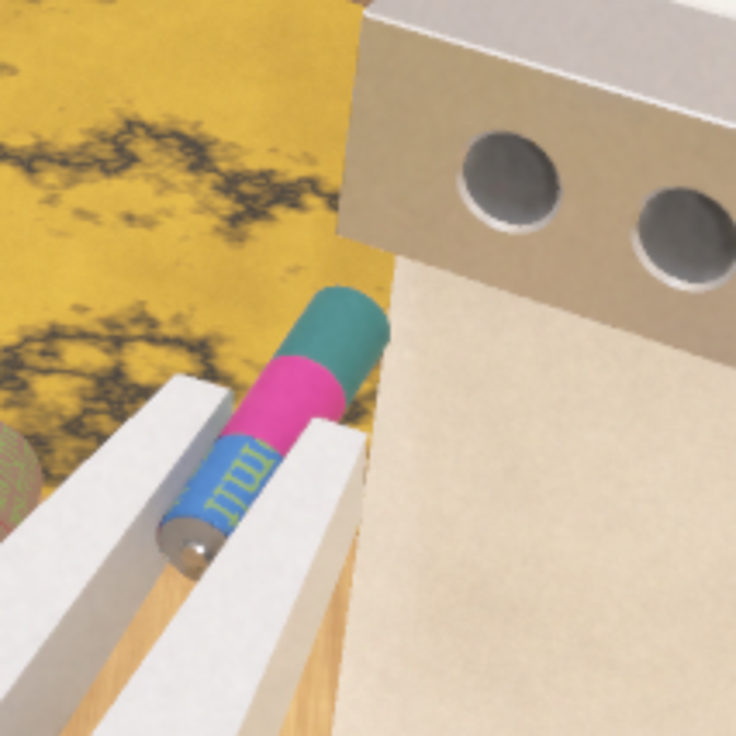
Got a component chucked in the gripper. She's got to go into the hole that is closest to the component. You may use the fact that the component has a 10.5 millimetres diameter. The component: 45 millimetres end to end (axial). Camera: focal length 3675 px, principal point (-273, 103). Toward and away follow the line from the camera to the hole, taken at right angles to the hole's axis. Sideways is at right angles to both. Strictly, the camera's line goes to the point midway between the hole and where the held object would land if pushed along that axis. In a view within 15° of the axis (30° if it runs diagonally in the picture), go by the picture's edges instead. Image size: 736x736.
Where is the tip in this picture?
(351, 319)

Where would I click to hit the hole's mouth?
(508, 181)

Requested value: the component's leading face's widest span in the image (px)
86

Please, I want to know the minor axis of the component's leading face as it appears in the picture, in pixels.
60

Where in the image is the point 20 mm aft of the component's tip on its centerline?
(284, 420)

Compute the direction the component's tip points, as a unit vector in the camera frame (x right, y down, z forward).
[0.50, -0.55, 0.67]

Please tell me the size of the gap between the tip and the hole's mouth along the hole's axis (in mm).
40.3

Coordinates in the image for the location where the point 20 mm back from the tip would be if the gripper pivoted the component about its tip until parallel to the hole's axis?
(277, 396)

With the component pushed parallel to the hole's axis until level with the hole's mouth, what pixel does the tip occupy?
(485, 179)

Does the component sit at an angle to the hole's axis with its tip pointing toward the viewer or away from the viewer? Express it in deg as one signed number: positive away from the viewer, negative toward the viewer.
-6

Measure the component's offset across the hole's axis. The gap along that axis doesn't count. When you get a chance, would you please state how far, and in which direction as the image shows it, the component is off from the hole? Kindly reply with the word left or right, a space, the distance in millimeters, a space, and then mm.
left 2.3 mm

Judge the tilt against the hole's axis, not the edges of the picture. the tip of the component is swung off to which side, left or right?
left

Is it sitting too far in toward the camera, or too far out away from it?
Too far out away from it

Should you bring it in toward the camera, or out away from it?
In toward the camera

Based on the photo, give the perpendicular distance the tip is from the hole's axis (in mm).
3.1
